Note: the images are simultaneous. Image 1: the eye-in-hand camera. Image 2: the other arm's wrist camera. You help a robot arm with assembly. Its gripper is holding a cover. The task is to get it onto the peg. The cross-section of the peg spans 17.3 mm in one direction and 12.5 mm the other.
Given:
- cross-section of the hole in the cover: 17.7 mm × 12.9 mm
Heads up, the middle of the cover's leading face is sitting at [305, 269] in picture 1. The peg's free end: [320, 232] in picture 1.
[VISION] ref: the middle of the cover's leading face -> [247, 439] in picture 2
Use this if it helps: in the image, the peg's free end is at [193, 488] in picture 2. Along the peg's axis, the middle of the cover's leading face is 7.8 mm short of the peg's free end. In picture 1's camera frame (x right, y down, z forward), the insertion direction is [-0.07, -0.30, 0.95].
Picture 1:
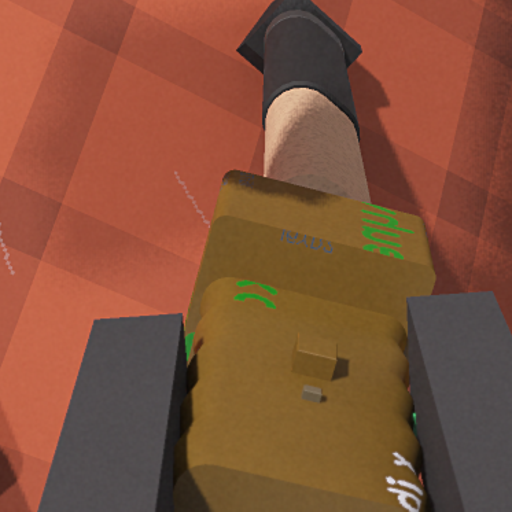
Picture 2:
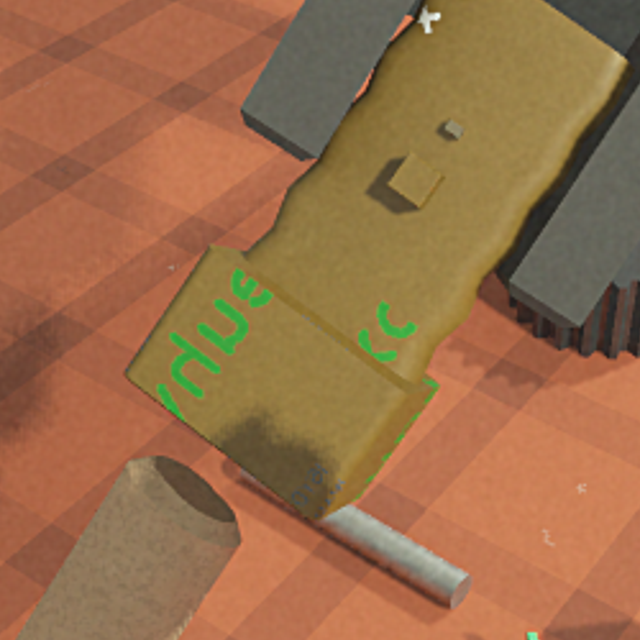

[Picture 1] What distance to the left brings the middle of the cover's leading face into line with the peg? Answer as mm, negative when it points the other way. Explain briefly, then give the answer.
Leading end at [305, 269], peg at [320, 232]
Gap along the axis ≈ 7.8 mm
Pushed straight on, it lands at [304, 249]
Its miss has a component of 17.4 px to the left
Scale that way ≈ 7.19 px/mm
Offset = 17.4 / 7.19 = 2.4 mm
=> -2.4

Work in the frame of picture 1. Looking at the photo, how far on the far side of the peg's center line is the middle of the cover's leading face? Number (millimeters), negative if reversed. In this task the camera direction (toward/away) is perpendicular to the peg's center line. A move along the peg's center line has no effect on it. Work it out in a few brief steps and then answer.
Picture 1: leading end at [305, 269], peg at [320, 232]
Picture 2: leading end at [247, 439], peg at [193, 488]
Let g be the gap along the axis, d the offset away from picture 1's camera, and s the offset to the right in picture 1
s ≈ -2.4 mm
In picture 1 it looks 4.8 mm out along the axis: 0.35 g + 0.94 d + 0.02 s = 4.8
In picture 2 it looks 8.2 mm out along the axis: 0.95 g + 0.32 d - 0.03 s = 8.2
Solving: g = 7.8 mm, d = 2.3 mm
=> 2.3

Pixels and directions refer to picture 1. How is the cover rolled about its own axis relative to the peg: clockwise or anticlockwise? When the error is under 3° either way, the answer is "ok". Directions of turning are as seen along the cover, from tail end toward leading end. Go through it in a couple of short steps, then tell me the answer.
Across its leading end, its midline runs from [205, 244] to [404, 294]
Matched to the peg, that would run from [227, 204] to [380, 332]
So it's rolled about 27° anticlockwise
=> Anticlockwise

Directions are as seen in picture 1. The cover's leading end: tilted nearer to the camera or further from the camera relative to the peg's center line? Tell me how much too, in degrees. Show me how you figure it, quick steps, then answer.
If it were straight, the cover would be seen about 22° from end-on
It's seen about 23° from end-on
Its tail end leans 23 - 22 = 1° further from the camera, so its leading end points nearer to the camera
=> 1° nearer

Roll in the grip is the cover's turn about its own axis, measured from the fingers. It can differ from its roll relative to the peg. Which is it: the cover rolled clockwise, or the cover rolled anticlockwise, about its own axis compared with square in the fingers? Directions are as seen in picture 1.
Clockwise

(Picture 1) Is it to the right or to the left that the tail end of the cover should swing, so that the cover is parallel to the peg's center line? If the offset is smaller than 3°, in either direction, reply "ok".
ok

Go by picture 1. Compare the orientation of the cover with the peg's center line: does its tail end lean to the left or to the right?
Left
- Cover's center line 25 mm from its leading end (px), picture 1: [303, 352]
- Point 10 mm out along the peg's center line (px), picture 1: [323, 258]
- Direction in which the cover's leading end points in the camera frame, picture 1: [-0.03, -0.31, 0.95]
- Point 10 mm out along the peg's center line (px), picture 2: [238, 418]
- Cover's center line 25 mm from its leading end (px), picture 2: [369, 265]
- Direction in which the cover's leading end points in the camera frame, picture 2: [-0.58, 0.80, 0.16]
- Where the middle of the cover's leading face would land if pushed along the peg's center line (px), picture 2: [212, 492]
